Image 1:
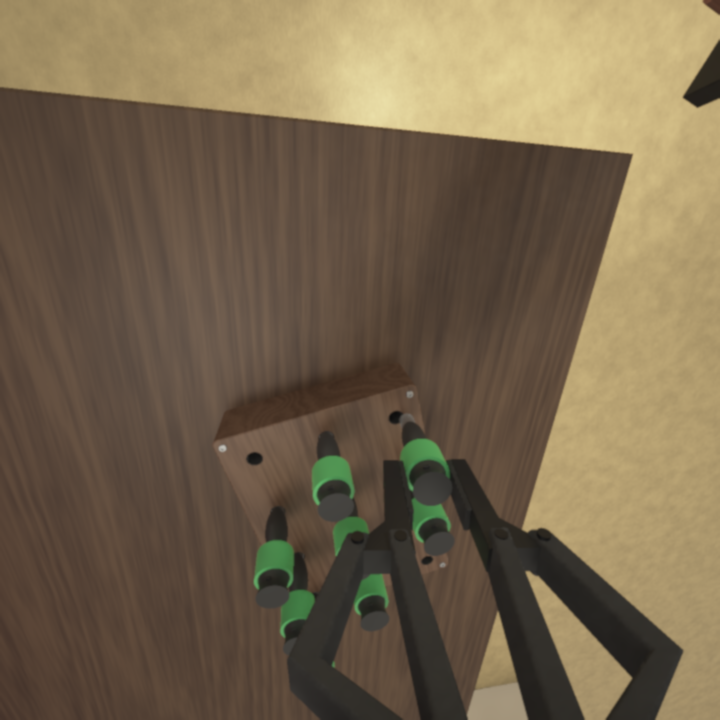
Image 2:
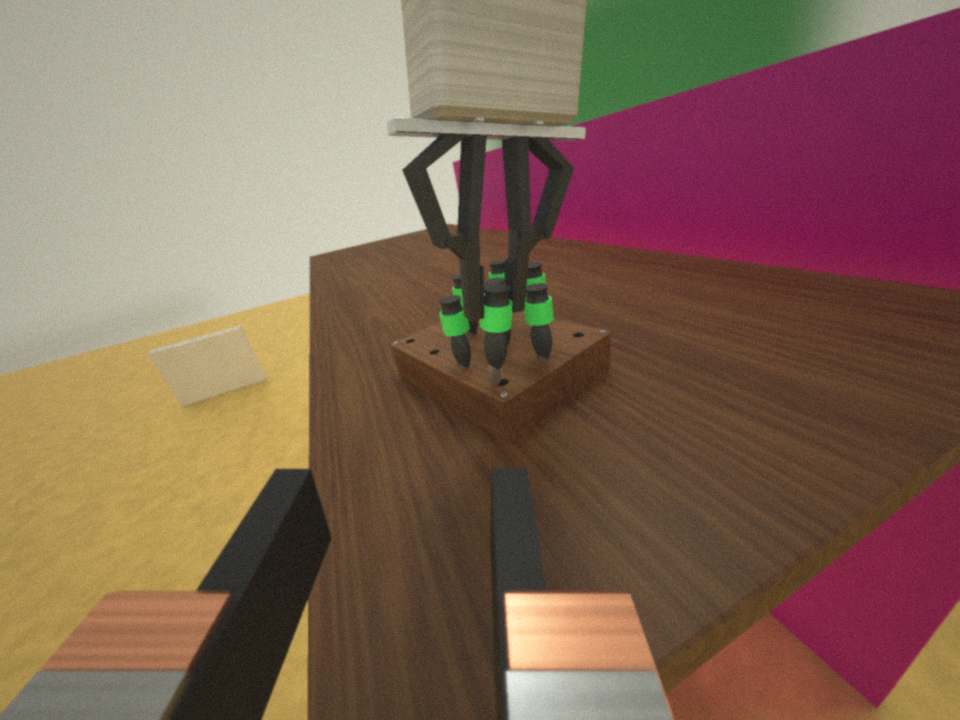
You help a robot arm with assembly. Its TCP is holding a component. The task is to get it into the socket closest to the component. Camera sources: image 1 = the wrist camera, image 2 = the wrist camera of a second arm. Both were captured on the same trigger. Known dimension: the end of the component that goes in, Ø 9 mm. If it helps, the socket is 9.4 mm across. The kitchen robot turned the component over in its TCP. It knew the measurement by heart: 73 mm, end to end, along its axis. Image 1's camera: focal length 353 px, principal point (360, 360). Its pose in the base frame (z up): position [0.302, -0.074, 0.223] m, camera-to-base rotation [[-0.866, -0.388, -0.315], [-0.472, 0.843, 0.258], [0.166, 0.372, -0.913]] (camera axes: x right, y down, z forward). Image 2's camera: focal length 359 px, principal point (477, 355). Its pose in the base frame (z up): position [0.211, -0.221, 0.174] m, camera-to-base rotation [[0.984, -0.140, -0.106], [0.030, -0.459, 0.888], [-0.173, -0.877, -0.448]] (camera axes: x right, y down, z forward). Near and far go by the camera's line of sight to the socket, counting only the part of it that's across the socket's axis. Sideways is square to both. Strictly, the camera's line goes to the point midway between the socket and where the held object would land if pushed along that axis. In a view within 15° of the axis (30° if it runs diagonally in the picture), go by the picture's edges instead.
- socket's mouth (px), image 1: (396, 417)
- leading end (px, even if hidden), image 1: (405, 417)
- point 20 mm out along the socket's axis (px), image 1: (405, 435)
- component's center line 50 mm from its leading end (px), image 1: (421, 460)
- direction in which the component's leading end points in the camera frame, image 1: [-0.04, -0.27, 0.96]
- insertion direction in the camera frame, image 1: [-0.17, -0.37, 0.91]
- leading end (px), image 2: (494, 384)
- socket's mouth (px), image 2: (501, 382)
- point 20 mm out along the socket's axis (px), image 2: (497, 358)
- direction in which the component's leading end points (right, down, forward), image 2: [0.01, 0.87, 0.49]
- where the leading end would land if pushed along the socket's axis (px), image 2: (494, 385)
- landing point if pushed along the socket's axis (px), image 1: (405, 416)

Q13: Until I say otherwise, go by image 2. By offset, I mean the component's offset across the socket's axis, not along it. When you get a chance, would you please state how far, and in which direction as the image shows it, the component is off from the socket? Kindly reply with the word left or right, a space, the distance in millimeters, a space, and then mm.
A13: left 5.5 mm

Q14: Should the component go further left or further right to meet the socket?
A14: right

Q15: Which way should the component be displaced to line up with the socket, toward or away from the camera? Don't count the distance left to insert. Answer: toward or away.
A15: away

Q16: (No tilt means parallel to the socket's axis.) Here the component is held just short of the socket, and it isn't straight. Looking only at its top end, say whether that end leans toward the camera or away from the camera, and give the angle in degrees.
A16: Toward the camera, 2.8°

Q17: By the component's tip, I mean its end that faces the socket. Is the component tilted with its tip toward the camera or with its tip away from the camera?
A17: It's tilted 2.8° with its tip away from the camera.

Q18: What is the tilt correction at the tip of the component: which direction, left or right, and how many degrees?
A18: Right, 9.4°

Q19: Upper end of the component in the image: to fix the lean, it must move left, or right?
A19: left
